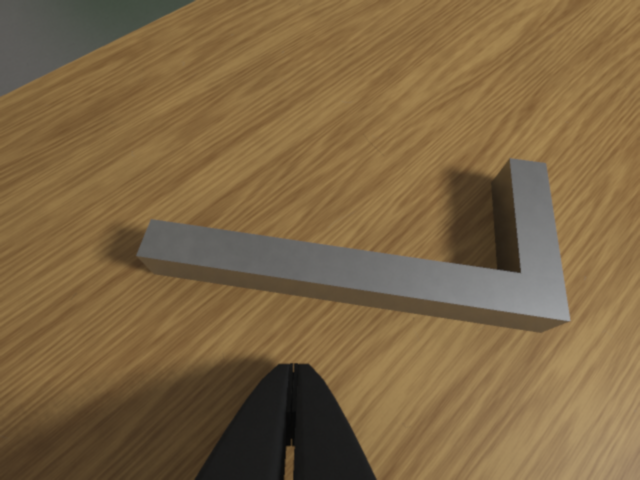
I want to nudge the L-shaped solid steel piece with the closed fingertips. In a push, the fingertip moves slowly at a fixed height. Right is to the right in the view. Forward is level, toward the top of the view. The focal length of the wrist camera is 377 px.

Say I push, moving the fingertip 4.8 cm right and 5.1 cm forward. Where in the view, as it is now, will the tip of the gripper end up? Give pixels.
(408, 254)

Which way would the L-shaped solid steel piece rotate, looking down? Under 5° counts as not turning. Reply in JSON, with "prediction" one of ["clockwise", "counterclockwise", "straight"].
{"prediction": "straight"}

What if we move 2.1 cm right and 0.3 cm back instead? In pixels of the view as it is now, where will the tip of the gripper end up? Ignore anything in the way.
(350, 386)
